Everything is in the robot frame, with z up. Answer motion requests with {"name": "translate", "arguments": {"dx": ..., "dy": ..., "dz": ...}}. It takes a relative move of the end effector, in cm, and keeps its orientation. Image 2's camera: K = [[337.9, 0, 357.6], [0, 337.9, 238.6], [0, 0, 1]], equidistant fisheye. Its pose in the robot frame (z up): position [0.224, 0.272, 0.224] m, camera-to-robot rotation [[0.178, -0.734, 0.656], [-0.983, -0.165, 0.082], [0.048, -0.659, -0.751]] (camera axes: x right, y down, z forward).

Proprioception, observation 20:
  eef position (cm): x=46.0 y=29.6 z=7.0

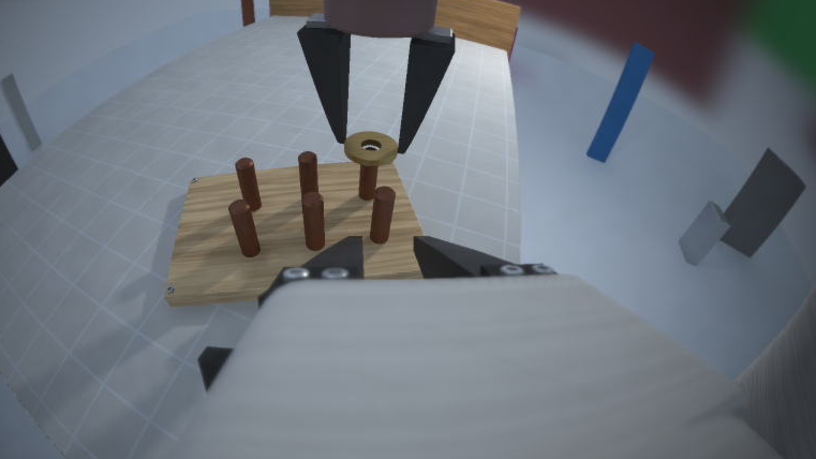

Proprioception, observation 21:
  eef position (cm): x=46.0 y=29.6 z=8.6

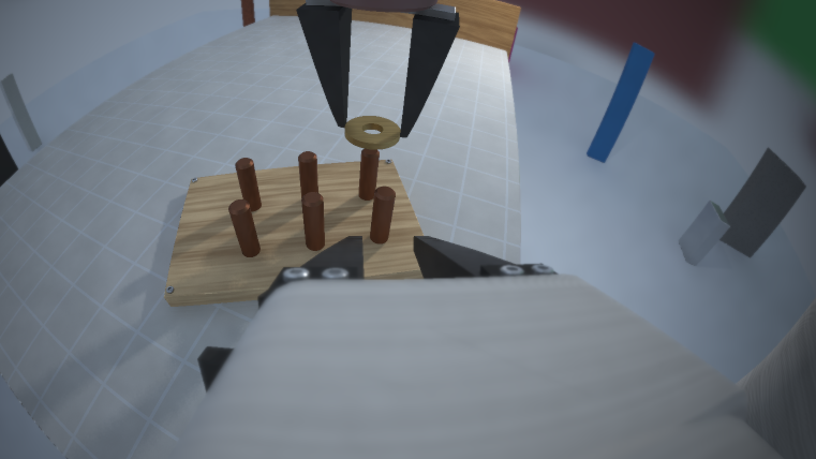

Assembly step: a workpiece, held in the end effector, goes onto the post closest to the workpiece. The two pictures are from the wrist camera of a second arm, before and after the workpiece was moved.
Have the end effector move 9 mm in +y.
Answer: {"name": "translate", "arguments": {"dx": 0.0, "dy": 0.9, "dz": 0.0}}

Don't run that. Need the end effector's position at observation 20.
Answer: x=46.0 y=29.6 z=7.0
